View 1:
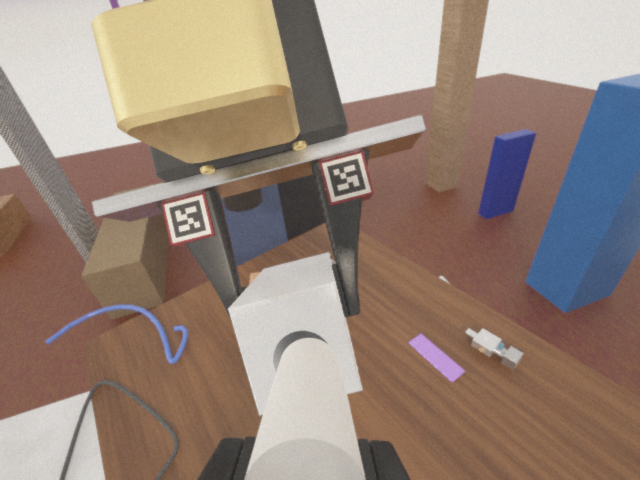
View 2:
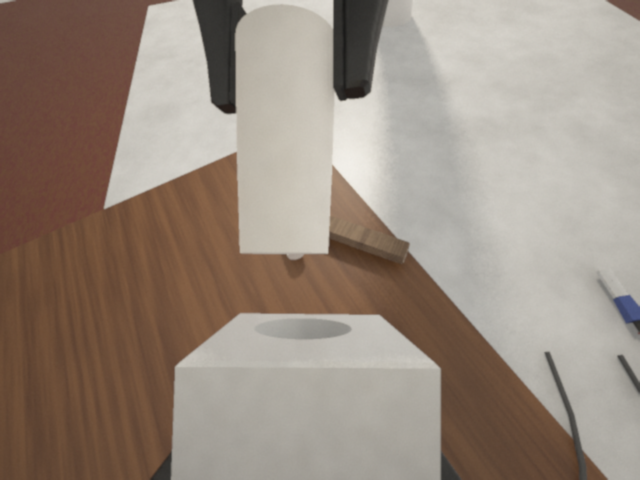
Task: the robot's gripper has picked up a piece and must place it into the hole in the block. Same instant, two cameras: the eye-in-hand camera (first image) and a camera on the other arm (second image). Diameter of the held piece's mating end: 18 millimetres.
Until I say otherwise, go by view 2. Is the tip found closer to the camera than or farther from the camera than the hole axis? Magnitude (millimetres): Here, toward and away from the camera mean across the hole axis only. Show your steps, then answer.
View 2: tip at [284, 253], hole at [303, 327]
View 1: tip at [309, 366], hole at [302, 359]
Let g be the gap along the axis, d the offset away from view 2's camera, and s the offset to the right in view 2
s ≈ -3.8 mm
In view 2 it looks 13.2 mm out along the axis: 0.98 g + 0.21 d + 0.01 s = 13.2
In view 1 it looks 1.6 mm out along the axis: 0.43 g + 0.83 d + 0.36 s = 1.6
Solving: g = 14.3 mm, d = -3.8 mm
So: 3.8 mm closer

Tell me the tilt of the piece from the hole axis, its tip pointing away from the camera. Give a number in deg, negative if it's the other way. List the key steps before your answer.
If it were straight, the piece would be seen about 90° from end-on
It's seen about 91° from end-on
Its back end leans 91 - 90 = 1° farther from the camera, so its tip points closer to the camera
So: -1

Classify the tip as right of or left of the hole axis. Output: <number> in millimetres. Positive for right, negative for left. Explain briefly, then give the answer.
Tip at [284, 253], hole at [303, 327]
Gap along the axis ≈ 14.4 mm
Pushed straight in, it lands at [282, 331]
Its miss has a component of 20.2 px left
Scale that way ≈ 5.29 px/mm
Offset = 20.2 / 5.29 = 3.8 mm
So: -3.8
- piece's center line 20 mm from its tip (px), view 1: [307, 411]
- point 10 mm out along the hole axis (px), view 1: [301, 375]
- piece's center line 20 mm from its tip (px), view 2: [285, 147]
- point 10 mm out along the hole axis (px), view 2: [304, 276]
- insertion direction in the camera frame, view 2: [-0.02, 1.00, -0.05]
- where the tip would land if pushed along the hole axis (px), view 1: [310, 344]

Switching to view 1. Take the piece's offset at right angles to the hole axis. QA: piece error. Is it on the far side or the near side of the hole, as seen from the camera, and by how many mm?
Near side, 5.1 mm

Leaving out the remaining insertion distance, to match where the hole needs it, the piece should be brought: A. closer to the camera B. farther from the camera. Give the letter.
B
